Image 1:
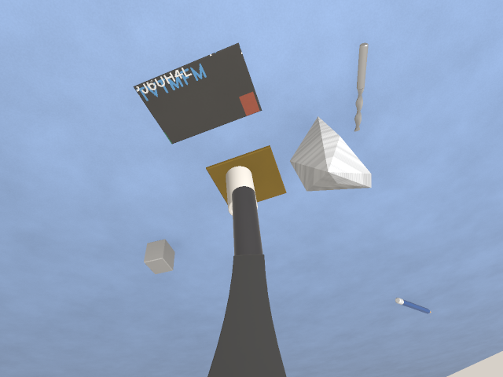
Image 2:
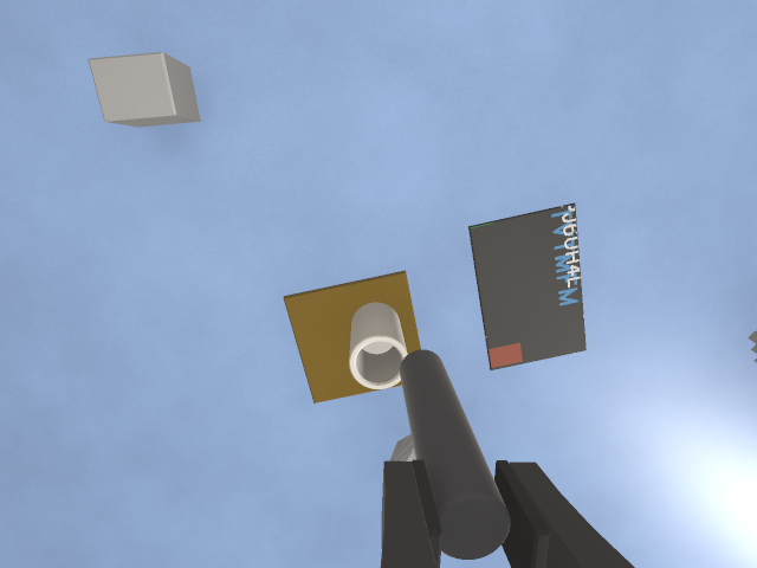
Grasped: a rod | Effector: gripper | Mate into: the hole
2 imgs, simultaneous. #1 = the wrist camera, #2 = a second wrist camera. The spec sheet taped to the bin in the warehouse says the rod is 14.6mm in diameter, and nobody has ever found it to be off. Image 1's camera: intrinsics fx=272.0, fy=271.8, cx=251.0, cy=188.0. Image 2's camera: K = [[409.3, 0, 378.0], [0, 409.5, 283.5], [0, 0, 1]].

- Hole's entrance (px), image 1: [243, 208]
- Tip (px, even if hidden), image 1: [243, 193]
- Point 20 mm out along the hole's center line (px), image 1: [246, 232]
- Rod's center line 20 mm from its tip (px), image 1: [245, 218]
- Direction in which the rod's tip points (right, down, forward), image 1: [-0.08, -0.69, 0.72]
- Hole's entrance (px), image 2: [378, 363]
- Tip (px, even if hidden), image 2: [421, 369]
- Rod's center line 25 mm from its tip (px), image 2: [434, 410]
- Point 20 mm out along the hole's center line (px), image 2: [381, 396]
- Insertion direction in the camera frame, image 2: [-0.04, -0.28, 0.96]
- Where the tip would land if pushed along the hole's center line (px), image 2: [421, 368]
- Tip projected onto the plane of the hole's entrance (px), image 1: [243, 193]
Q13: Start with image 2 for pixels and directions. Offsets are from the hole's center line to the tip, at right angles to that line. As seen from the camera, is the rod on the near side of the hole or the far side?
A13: far
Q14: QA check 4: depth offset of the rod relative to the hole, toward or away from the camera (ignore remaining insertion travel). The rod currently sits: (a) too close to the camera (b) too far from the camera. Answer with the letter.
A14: b
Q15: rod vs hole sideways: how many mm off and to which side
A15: 13.3 mm, right
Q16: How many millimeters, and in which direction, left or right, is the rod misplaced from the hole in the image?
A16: 13.3 mm, right
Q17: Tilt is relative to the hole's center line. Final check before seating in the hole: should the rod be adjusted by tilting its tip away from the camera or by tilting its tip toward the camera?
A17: It should be adjusted by tilting its tip 2° toward the camera.
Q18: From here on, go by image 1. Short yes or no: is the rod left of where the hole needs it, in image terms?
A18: No
